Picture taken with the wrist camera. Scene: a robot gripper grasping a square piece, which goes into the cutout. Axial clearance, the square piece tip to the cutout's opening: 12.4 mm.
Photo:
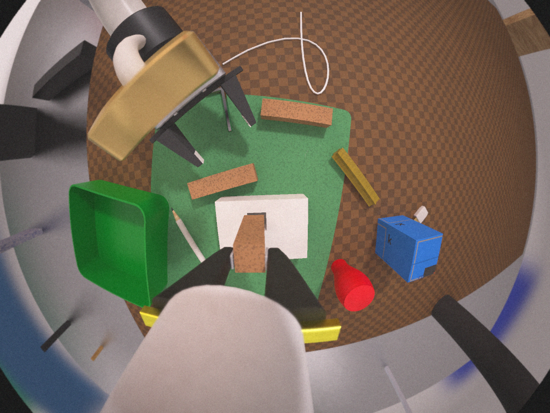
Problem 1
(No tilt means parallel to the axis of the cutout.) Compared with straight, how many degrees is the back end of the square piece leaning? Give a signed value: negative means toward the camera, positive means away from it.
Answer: -2°
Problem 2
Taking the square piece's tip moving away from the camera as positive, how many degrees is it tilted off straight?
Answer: 2°
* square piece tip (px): (254, 224)
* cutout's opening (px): (256, 221)
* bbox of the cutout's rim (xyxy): [246, 212, 266, 231]
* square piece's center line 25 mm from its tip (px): (253, 231)
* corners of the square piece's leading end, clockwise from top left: (244, 215), (264, 214), (264, 233), (244, 234)
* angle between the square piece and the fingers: 4°
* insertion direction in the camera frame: [-0.03, -0.20, 0.98]
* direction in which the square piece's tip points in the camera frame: [-0.06, -0.17, 0.98]
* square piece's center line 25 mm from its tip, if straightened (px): (252, 232)
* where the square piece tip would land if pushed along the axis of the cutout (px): (255, 221)
